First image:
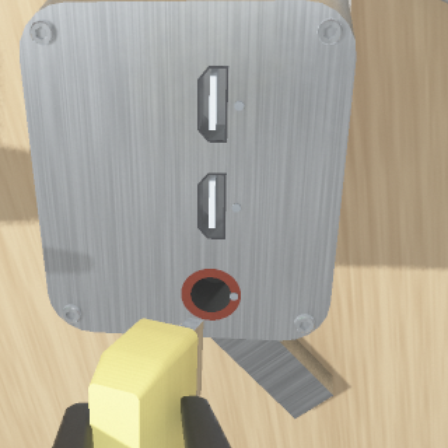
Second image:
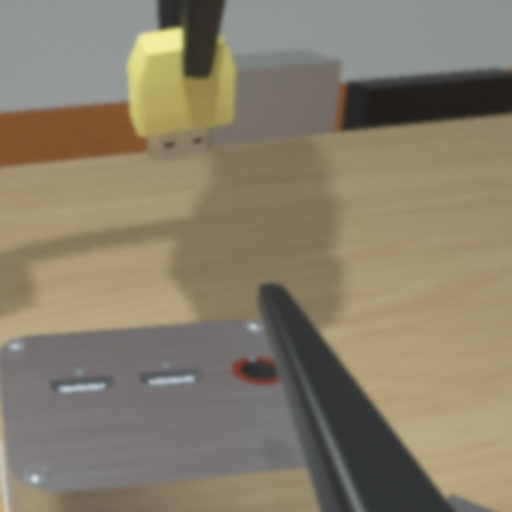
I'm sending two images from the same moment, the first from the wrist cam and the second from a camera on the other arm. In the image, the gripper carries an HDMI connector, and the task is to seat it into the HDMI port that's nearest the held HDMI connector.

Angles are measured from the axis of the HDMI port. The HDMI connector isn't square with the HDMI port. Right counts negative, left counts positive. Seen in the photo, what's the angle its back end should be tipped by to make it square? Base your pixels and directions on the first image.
-19°
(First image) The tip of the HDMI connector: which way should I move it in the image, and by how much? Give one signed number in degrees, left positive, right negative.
19°
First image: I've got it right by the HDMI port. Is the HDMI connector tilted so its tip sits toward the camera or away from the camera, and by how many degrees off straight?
Tip away from the camera, 4°
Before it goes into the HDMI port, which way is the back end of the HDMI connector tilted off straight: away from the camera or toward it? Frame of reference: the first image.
The back end is tilted 4° toward the camera.
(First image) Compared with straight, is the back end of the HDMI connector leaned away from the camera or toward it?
Toward the camera
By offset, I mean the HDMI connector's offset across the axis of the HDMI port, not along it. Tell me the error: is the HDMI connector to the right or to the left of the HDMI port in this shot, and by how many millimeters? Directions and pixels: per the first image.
To the right, 1 millimeter
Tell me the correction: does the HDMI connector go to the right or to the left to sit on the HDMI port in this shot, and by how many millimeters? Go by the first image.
To the left, 1 millimeter
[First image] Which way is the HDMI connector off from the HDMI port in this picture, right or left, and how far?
Right, 1 mm
